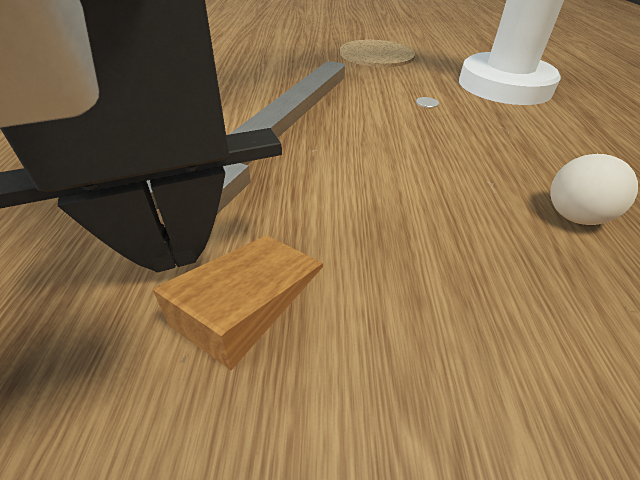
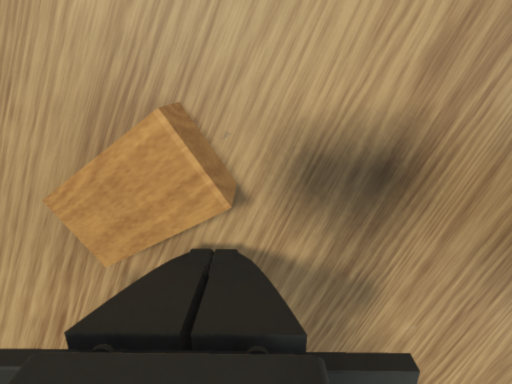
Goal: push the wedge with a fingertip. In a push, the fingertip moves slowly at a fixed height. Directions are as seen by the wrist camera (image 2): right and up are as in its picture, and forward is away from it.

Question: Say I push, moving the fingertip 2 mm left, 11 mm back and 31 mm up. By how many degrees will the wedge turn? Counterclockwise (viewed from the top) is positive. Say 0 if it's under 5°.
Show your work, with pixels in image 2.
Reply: The push goes from (214, 263) to (204, 182).
In image 2, it goes mostly up.
The center of mass is at (150, 185).
The push's line passes right of the center of mass.
Pushing up, right of the center of mass, turns it counterclockwise.
Answer: 26
